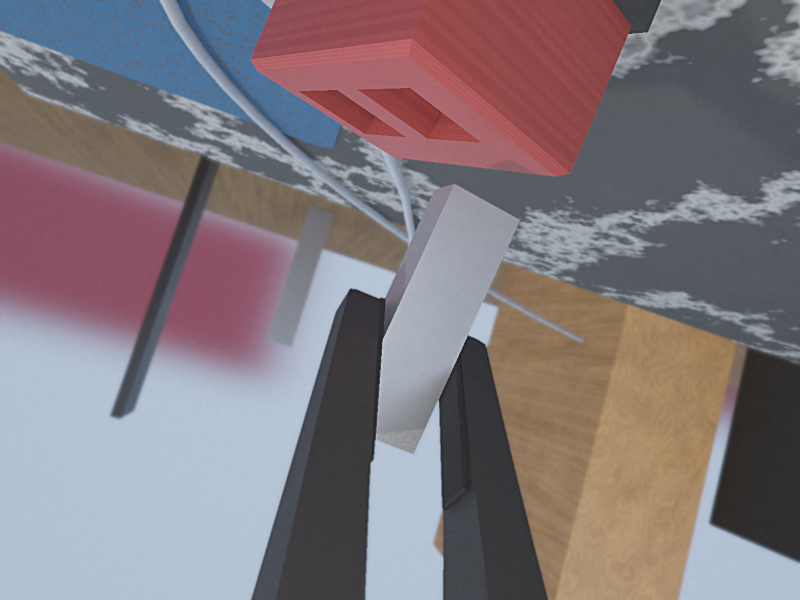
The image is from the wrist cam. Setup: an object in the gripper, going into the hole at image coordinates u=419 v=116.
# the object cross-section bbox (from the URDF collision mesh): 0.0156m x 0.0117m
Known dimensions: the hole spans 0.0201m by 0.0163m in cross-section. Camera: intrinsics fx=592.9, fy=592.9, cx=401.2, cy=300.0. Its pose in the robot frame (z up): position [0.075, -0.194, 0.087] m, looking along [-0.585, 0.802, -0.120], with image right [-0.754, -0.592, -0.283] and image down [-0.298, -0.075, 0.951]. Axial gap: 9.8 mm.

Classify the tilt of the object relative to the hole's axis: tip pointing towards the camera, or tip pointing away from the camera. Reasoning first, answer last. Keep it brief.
If it were straight, the object would be seen about 79° from end-on
It's seen about 77° from end-on
Its tail end leans 79 - 77 = 2° towards the camera, so its tip points away from the camera
Answer: away
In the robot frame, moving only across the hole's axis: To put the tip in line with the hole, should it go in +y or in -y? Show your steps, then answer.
Move right ≈ -17.1 mm, along [-0.82, -0.56, 0.10]
Move away from the camera ≈ -7.3 mm, along [-0.57, 0.81, -0.12]
y: -17.1 × -0.56 + -7.3 × 0.81 = 3.7 mm
Answer: +y
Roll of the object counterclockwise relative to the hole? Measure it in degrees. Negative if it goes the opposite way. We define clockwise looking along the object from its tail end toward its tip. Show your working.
Across its tip, its midline runs from (444, 186) to (507, 220)
Matched to the hole, that would run from (453, 186) to (498, 219)
So it's rolled about 25° counterclockwise
Answer: 25
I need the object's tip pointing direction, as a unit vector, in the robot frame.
[-0.06, -0.15, -0.99]
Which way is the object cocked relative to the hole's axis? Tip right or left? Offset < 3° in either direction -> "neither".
neither
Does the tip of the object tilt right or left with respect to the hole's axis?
right
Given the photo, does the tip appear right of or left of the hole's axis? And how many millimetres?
right, 17.1 mm
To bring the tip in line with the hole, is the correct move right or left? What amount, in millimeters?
left, 17.1 mm
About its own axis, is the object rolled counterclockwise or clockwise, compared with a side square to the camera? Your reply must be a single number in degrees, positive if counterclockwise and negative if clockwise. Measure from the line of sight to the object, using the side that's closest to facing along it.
-19
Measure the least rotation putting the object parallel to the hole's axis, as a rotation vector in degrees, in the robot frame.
[0, -3, 0]
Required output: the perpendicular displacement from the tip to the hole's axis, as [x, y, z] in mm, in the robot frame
[18.2, 3.7, -0.9]
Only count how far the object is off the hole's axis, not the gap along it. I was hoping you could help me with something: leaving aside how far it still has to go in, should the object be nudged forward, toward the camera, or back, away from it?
forward
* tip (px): (476, 203)
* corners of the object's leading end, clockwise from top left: (434, 188), (454, 183), (520, 219), (495, 221)
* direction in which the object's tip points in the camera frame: [0.42, -0.91, 0.03]
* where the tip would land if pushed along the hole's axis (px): (494, 159)
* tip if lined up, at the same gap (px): (400, 163)
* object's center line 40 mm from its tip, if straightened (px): (401, 383)
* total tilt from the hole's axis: 3°
